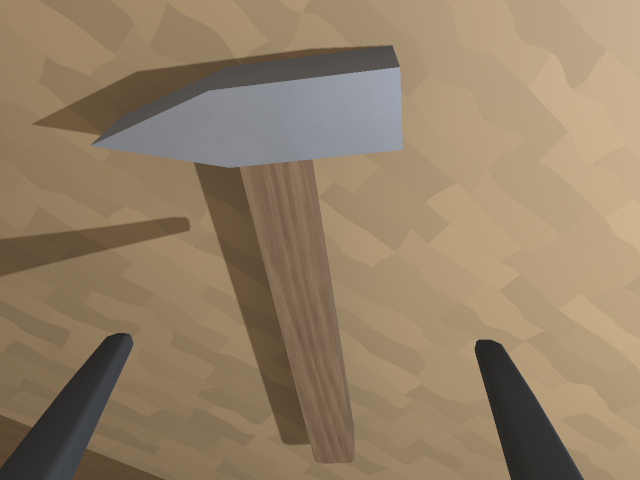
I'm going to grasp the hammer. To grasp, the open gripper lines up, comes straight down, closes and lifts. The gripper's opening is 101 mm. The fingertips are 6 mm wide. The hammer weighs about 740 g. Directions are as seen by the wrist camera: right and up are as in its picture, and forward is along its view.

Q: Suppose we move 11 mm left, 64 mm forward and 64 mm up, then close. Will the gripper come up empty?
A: No

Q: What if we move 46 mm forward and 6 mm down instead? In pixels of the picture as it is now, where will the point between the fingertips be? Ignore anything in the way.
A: (305, 332)

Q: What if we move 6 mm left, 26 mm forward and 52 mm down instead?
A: (285, 476)

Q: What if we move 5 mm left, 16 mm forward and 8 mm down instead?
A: (289, 355)

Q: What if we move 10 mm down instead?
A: (301, 377)

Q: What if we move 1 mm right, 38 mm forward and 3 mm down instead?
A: (307, 327)

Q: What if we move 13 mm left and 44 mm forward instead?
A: (272, 317)
